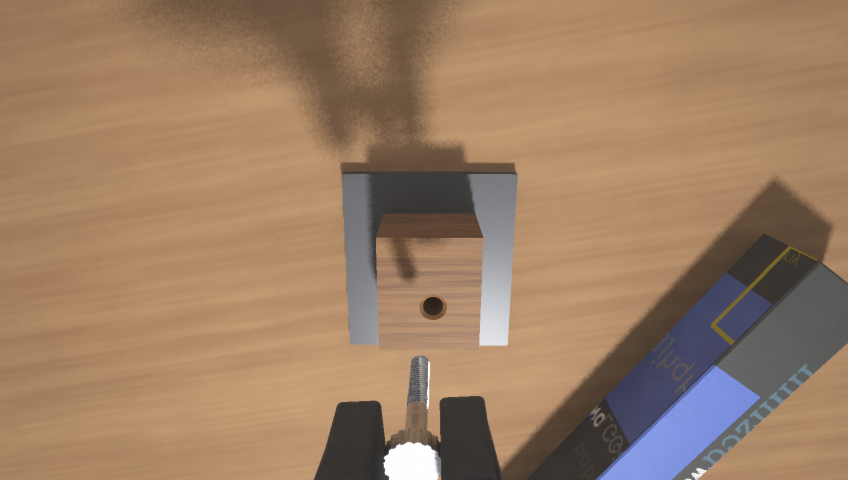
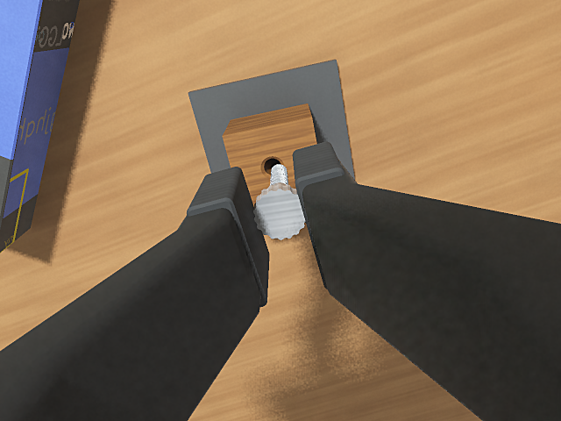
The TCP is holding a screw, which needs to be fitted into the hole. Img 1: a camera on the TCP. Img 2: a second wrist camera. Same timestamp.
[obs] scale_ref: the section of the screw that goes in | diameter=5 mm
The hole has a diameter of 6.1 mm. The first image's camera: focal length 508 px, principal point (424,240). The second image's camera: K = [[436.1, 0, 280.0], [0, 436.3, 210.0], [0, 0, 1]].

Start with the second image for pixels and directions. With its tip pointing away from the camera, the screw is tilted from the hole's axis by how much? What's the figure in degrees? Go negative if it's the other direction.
3.0
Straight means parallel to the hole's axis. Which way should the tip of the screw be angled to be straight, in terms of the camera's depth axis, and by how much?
Toward the camera, 3.0°
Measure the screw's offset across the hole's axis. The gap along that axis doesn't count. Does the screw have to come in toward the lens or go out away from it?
out
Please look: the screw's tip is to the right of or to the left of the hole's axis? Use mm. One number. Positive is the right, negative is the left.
2.1
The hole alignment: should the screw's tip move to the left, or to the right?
Left
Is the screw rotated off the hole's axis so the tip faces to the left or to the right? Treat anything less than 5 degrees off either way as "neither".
neither
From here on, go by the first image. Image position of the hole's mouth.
(433,307)
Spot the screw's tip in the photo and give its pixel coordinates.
(420,362)
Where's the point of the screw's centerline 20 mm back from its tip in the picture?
(416,414)
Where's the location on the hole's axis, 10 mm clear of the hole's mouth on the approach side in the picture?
(433,323)
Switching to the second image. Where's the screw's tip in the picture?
(278,172)
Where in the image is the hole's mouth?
(272,167)
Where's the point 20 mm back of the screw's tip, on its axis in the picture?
(279,193)
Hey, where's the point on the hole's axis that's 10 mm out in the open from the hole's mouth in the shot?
(272,177)
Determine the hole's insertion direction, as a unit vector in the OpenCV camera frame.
[0.00, -0.40, 0.92]
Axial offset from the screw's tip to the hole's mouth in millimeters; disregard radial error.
21.7 mm
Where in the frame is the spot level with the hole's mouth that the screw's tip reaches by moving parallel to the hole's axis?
(279,151)
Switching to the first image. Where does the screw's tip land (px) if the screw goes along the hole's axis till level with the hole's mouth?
(421,323)
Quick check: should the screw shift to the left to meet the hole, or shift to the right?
It should shift to the right.
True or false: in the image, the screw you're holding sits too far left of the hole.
True
